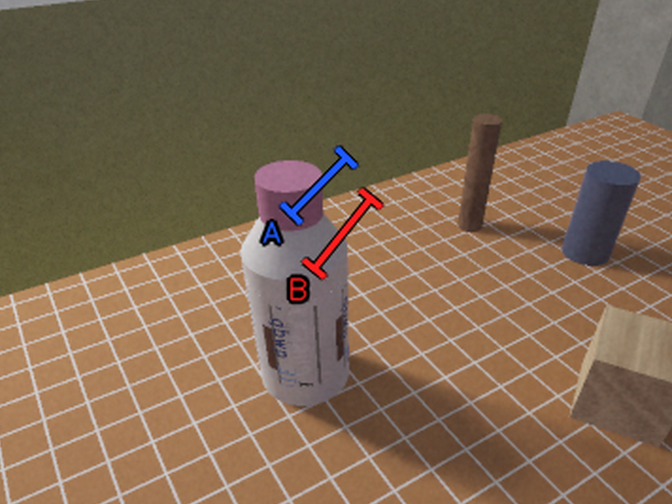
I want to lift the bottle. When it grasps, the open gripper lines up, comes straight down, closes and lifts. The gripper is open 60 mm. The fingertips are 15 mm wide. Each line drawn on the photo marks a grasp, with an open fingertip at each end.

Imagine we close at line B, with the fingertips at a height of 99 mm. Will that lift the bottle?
No
